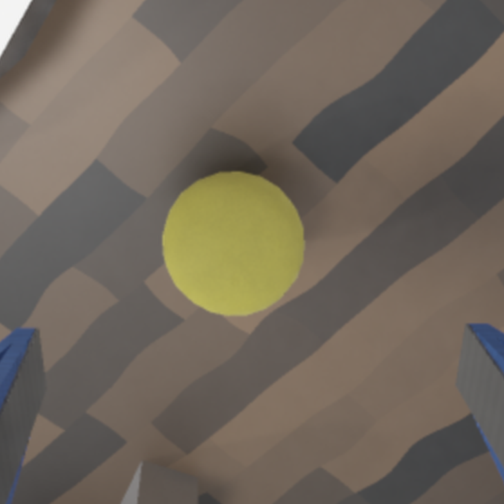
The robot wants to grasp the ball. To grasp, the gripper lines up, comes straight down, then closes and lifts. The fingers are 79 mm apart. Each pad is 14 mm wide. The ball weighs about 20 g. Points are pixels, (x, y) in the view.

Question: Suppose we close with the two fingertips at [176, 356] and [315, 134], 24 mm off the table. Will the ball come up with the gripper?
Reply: Yes.
